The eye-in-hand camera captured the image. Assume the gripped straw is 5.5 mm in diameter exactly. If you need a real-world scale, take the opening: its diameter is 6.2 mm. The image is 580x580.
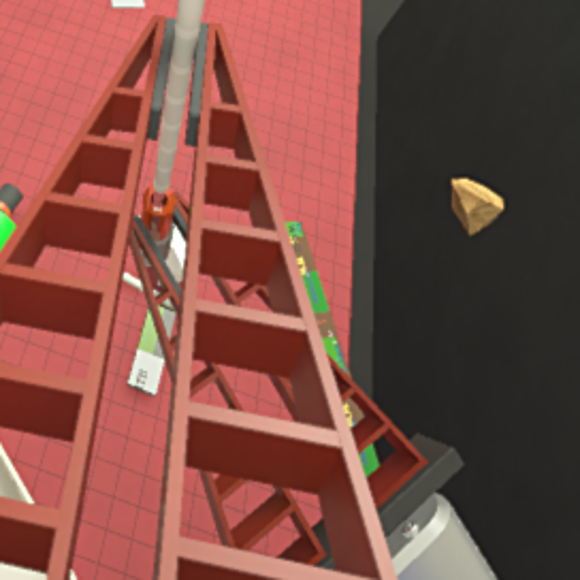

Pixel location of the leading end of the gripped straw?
[161, 185]
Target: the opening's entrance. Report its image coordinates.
[159, 199]
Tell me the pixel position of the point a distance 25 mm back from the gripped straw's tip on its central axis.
[165, 159]
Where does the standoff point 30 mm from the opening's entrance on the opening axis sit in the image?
[163, 168]
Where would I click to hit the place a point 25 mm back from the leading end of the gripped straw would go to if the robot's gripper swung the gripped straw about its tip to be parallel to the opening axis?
[164, 159]
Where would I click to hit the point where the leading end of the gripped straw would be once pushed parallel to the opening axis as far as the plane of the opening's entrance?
[160, 187]
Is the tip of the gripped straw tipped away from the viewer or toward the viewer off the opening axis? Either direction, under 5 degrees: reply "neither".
neither
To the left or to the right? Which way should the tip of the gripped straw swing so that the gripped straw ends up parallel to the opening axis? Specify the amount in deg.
0 degrees
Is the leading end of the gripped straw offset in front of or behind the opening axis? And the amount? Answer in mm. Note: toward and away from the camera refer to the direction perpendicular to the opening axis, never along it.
4.3 mm behind
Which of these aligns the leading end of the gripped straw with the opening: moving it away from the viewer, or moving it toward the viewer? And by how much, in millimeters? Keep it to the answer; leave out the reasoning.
4.3 mm toward
